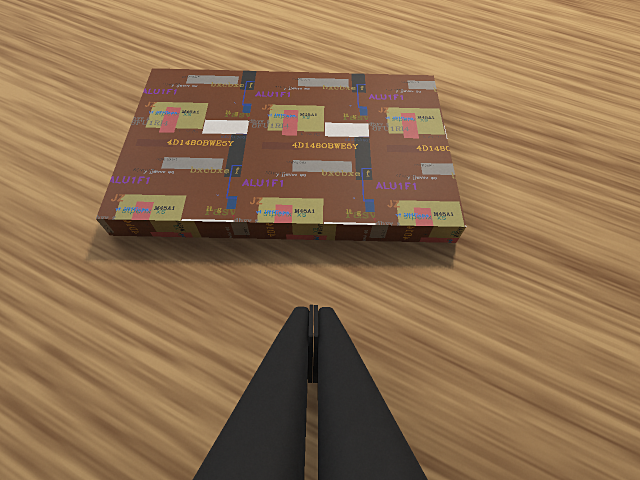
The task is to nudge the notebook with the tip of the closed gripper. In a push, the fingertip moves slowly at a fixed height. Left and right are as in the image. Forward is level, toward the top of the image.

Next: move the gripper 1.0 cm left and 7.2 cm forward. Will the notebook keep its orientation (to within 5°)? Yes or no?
Yes

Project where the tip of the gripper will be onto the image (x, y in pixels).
(291, 159)

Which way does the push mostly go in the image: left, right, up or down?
up

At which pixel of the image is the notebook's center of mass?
(289, 146)

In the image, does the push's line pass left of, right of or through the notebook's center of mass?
Through it
